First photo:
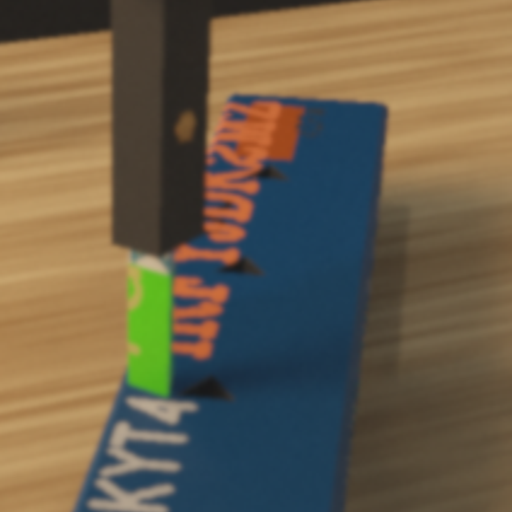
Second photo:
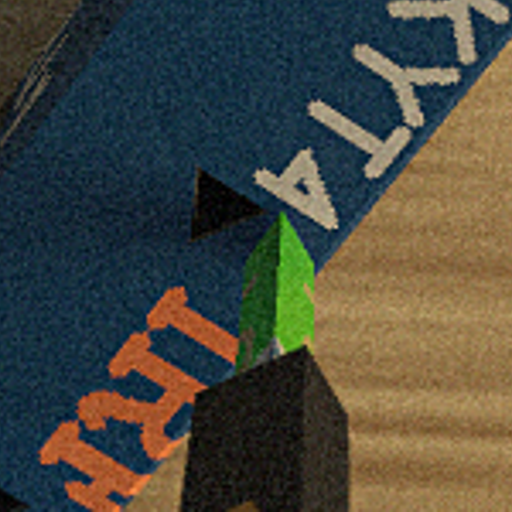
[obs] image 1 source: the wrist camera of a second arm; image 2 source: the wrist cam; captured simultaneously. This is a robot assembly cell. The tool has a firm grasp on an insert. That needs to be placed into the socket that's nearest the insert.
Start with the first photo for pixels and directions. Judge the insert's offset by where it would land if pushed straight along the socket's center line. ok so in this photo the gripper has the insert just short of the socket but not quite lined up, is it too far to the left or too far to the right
too far to the left

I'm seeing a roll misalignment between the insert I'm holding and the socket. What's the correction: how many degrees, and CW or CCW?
27° CCW

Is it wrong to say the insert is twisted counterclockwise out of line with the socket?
Yes
